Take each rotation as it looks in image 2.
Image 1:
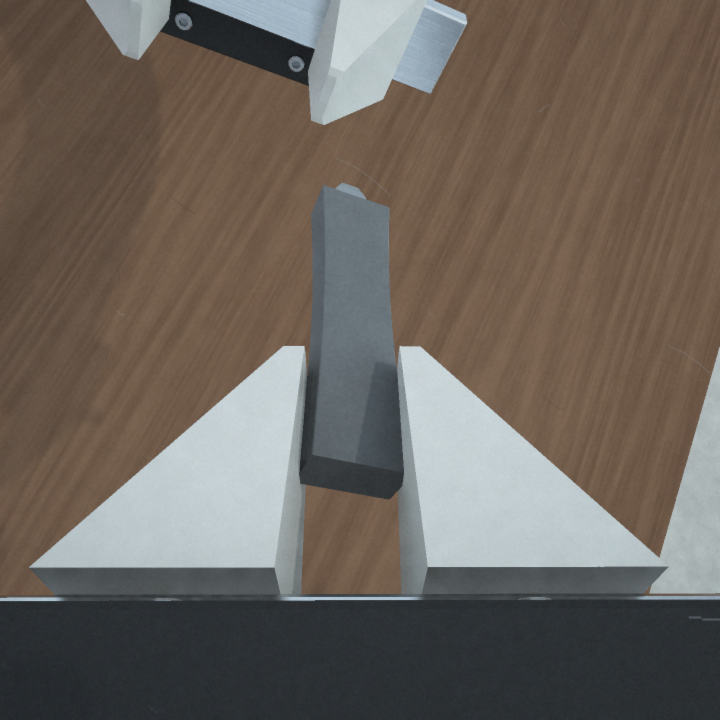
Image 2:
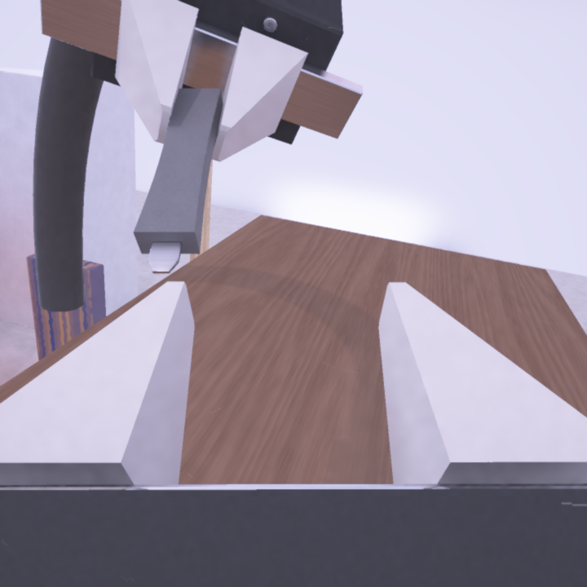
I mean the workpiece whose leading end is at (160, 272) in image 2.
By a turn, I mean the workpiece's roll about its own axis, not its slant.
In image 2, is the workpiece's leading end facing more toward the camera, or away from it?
Toward

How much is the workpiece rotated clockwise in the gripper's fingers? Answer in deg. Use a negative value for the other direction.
-21.5
